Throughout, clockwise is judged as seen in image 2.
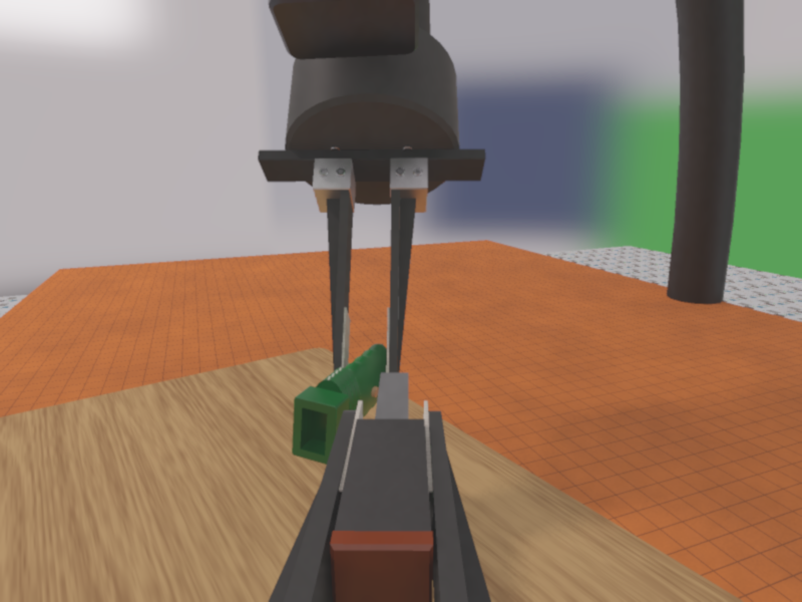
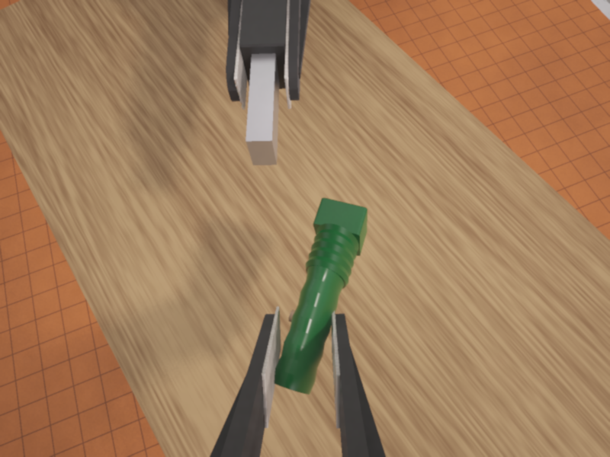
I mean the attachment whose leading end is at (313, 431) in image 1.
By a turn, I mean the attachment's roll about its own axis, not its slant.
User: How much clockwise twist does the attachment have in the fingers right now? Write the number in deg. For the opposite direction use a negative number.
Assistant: -6

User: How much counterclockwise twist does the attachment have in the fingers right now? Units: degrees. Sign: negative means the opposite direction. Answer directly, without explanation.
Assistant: 6

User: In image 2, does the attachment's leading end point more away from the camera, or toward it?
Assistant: Away
